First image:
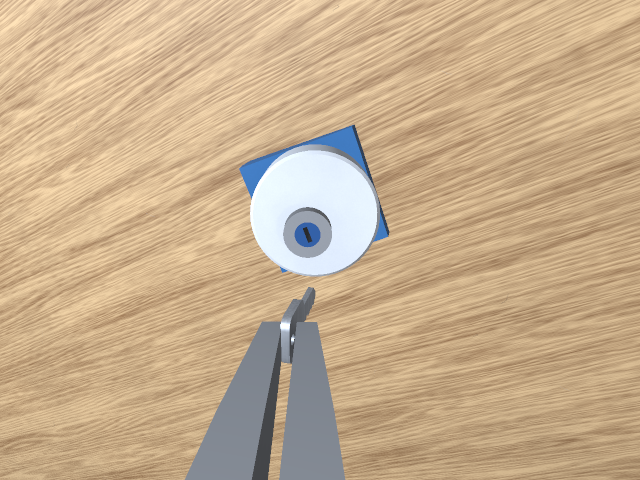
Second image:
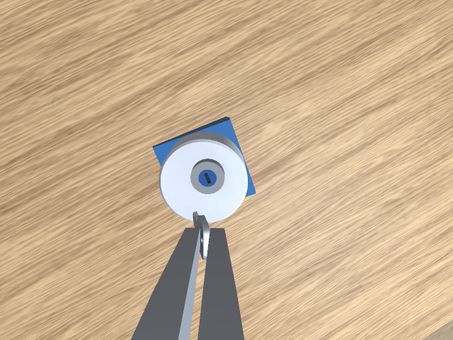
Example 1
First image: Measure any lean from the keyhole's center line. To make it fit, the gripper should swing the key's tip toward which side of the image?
Left
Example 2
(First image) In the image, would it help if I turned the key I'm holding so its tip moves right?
No
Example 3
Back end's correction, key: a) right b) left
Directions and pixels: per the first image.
a
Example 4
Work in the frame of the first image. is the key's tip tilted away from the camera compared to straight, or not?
no
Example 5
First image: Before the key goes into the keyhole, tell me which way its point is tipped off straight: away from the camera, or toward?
Toward
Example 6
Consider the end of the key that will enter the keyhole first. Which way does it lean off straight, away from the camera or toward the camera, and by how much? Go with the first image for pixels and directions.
Toward the camera, 5°
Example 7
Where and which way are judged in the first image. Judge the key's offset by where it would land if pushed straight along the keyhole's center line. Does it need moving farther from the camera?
No.
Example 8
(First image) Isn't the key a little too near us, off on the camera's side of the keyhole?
No
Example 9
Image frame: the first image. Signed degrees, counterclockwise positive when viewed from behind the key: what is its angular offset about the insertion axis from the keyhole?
-21
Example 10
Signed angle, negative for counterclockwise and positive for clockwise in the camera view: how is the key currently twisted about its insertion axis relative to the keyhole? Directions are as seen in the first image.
21°
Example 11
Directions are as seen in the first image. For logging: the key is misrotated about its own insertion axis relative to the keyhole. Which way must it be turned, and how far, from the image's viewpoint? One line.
counterclockwise 21 degrees
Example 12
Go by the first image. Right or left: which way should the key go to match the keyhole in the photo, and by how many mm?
Left, 3.7 mm
